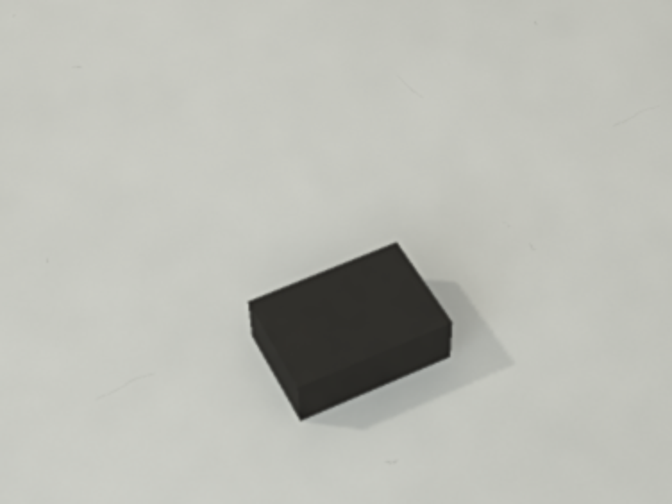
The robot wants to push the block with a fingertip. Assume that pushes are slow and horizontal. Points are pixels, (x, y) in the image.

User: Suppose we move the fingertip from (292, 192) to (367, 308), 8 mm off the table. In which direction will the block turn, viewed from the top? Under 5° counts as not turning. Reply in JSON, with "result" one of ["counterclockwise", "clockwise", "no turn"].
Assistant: {"result": "clockwise"}
